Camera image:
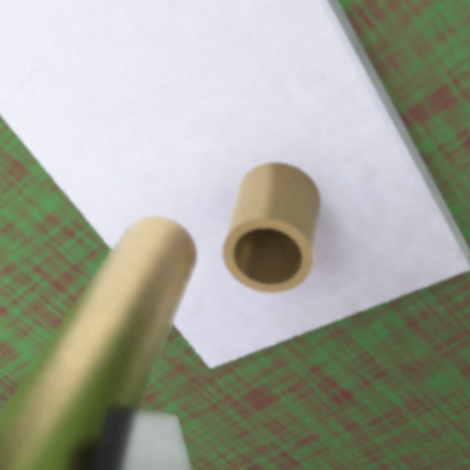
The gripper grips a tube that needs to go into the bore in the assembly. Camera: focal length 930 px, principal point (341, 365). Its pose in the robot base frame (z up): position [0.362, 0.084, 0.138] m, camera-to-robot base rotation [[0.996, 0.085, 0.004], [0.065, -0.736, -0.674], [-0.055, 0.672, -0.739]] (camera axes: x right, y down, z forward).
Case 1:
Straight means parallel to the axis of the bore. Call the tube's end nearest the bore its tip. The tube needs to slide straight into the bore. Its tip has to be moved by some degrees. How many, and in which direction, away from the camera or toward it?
17 degrees, toward the camera.
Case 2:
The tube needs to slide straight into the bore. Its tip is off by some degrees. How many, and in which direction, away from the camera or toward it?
17 degrees, away from the camera.
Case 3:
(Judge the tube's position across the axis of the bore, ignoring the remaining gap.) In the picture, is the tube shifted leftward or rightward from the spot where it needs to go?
It's shifted leftward.
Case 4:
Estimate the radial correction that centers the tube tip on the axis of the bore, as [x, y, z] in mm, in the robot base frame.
[11.5, -14.0, 0.0]
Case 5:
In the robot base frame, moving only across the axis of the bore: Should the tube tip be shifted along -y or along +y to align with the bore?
-y
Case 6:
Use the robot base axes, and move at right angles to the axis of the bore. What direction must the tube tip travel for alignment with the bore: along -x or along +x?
+x
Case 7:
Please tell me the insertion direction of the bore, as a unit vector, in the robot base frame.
[0.00, 0.00, -1.00]
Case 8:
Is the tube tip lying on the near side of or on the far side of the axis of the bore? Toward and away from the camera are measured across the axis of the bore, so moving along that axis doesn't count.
near side
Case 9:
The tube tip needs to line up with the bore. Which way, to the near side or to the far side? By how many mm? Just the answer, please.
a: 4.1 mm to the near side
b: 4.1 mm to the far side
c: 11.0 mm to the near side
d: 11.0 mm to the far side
d
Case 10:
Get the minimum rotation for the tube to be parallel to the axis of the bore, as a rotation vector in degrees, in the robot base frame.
[17, -2, 0]
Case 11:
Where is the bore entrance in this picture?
(267, 256)
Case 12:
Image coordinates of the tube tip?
(158, 253)
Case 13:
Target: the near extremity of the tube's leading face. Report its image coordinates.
(166, 217)
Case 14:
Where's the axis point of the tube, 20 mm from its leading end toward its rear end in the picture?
(124, 316)
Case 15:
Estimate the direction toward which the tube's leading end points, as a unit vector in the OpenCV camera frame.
[0.00, -0.44, 0.90]
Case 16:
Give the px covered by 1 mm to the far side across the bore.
5.4
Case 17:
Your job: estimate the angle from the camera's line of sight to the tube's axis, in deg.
22°
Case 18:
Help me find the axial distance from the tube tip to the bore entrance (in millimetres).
20.6 mm
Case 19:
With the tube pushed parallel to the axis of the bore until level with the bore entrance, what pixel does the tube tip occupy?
(187, 168)
